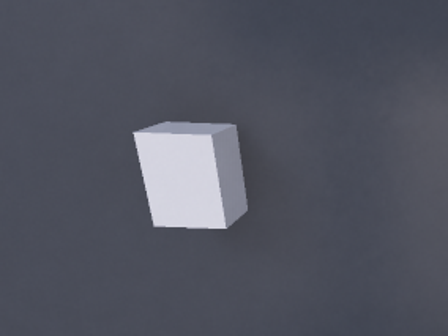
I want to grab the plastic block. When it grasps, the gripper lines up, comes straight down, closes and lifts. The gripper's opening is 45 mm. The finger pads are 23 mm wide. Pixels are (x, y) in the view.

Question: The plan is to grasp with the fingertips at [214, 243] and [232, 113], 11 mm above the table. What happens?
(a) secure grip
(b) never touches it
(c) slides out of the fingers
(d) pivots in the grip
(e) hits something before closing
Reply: a
